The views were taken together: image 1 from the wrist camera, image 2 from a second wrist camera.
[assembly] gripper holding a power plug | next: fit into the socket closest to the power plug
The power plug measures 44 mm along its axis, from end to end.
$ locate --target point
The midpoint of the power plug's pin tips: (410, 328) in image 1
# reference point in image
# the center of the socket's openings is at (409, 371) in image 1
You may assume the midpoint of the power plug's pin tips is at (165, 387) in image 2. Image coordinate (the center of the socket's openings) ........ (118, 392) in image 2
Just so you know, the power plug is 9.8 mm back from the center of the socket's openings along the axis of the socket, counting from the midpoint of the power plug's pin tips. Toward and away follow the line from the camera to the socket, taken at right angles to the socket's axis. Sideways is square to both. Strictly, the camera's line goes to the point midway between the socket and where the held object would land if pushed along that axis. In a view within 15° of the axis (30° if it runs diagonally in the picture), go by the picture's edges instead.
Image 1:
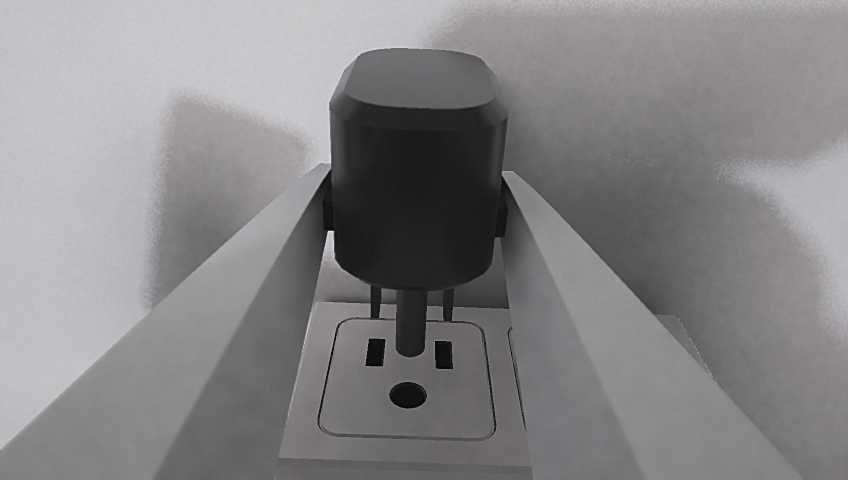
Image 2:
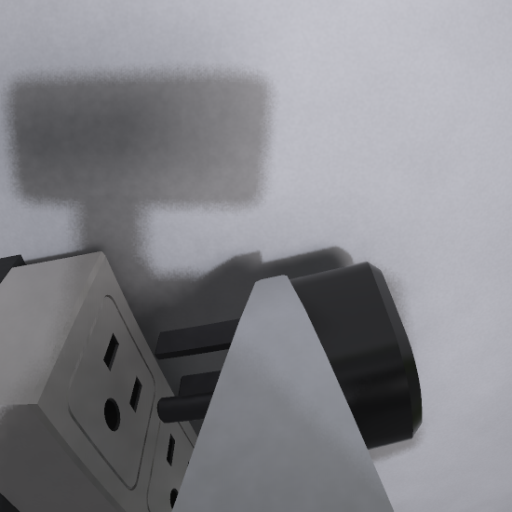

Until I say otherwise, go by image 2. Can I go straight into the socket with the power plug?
Yes. It's lined up and straight, so slide it straight in.

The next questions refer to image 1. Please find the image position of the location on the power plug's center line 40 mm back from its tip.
(419, 99)

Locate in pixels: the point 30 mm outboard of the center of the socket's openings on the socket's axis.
(414, 224)

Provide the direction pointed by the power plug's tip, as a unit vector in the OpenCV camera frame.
[-0.04, 0.87, 0.49]

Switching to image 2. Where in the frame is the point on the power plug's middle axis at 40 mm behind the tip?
(379, 348)

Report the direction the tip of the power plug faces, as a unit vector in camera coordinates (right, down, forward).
[-0.97, 0.23, 0.09]

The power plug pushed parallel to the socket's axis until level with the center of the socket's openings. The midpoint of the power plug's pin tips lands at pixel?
(118, 392)

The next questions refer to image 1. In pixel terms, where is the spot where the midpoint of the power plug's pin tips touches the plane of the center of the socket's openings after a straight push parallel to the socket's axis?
(409, 371)
